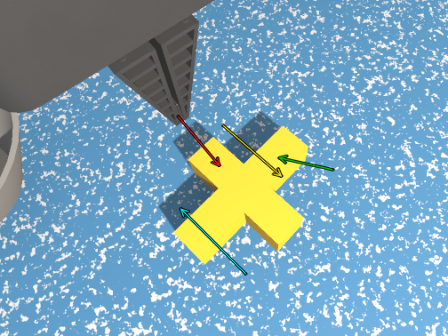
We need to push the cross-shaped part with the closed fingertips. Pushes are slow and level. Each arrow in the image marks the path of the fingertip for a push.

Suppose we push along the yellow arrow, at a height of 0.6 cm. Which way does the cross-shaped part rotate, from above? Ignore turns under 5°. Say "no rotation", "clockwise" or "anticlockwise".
clockwise
